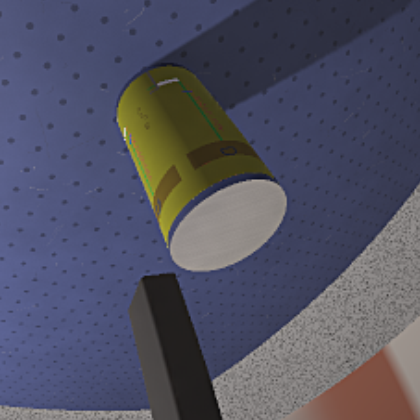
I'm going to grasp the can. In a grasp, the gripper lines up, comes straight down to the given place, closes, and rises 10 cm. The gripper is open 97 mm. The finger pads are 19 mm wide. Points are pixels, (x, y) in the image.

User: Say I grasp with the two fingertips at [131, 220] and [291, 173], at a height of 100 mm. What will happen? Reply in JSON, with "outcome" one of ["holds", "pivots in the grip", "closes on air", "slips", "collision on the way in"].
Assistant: {"outcome": "holds"}
